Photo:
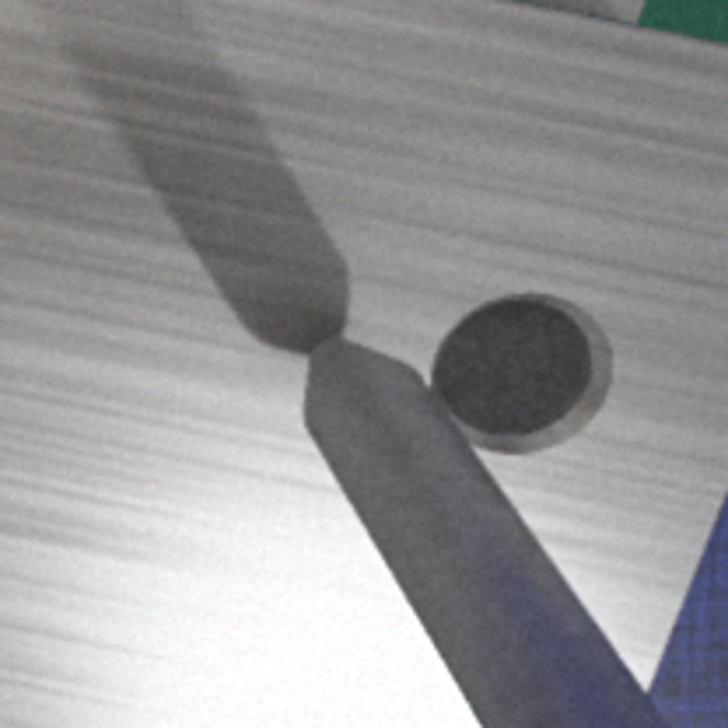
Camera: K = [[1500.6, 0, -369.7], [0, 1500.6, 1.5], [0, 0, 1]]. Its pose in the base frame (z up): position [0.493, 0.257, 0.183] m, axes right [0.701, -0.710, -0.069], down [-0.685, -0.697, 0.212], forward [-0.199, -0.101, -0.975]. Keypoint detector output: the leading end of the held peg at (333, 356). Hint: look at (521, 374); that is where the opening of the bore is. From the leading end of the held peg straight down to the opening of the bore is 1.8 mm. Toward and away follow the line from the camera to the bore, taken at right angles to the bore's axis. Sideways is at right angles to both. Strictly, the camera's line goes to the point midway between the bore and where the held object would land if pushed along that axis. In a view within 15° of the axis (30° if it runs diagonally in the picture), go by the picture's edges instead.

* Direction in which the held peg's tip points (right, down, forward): [0.00, -0.44, 0.90]
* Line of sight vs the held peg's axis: 45°
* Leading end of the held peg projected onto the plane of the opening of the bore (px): (326, 348)
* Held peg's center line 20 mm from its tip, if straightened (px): (428, 464)
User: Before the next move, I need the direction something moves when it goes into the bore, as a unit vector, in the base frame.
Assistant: [0.00, 0.00, -1.00]
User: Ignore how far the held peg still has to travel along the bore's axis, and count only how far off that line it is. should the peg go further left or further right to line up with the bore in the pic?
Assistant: further right
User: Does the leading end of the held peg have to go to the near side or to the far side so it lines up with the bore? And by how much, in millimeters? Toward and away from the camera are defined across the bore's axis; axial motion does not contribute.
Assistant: 15 mm to the far side
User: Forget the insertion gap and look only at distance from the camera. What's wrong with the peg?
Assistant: Too close to the camera.
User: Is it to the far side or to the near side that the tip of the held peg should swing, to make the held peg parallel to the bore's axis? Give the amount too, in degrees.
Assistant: 13° to the far side
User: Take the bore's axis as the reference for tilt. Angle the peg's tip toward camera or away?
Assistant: away
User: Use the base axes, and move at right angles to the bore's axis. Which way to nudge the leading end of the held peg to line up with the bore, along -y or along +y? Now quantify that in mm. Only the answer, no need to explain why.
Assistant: 15 mm -y
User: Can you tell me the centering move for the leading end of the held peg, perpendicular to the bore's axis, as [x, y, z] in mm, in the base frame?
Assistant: [11.4, -14.5, 0.0]
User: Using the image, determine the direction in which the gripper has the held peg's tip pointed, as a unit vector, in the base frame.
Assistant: [0.12, 0.22, -0.97]
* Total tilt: 14°
